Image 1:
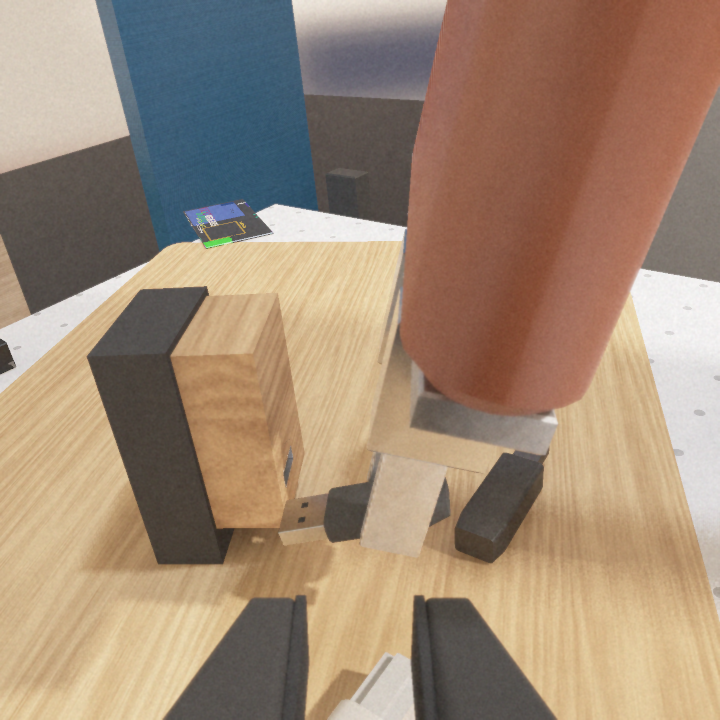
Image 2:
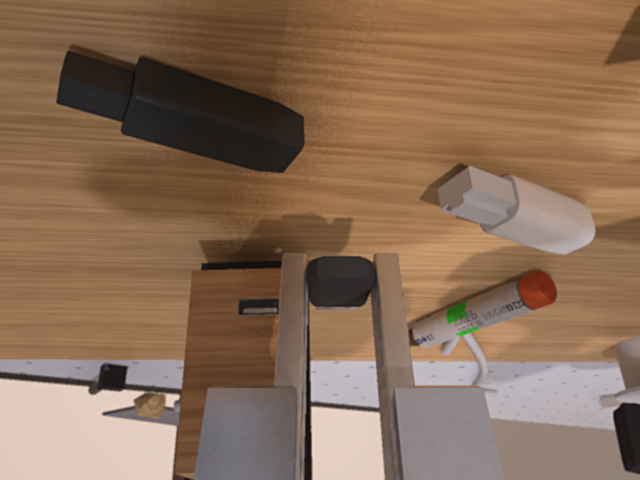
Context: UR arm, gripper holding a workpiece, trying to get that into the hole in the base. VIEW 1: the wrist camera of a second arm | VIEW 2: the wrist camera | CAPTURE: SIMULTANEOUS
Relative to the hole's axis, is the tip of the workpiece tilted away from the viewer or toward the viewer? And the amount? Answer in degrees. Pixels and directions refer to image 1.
7° away
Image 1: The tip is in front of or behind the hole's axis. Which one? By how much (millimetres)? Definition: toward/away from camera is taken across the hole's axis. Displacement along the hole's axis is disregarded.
17 mm in front
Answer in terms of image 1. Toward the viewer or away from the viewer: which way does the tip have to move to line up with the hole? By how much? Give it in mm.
17 mm away
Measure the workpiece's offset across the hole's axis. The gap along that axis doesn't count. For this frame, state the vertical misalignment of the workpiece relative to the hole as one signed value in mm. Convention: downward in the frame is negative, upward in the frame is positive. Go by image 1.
-15 mm
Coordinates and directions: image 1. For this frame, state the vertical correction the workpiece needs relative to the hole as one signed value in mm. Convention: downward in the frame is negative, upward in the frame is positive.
+15 mm
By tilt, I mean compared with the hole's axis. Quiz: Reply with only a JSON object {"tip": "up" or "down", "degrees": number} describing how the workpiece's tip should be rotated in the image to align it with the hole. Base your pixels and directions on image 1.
{"tip": "up", "degrees": 8}
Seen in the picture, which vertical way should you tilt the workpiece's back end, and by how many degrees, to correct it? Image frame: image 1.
Down, 8°
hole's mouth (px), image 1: [288, 466]
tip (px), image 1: [284, 522]
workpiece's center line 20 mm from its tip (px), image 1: [361, 510]
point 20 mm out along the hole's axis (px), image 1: [359, 465]
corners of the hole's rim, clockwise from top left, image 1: [290, 445], [293, 458], [285, 487], [283, 474]
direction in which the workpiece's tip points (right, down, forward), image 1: [-0.96, 0.20, 0.20]
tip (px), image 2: [337, 302]
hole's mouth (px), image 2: [259, 306]
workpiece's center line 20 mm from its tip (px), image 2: [339, 288]
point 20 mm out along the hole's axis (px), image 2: [251, 279]
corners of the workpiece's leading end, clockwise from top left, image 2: [316, 294], [358, 294], [358, 310], [316, 310]
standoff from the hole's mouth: 3 mm
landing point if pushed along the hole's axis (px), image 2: [336, 305]
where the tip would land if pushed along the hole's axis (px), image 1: [273, 522]
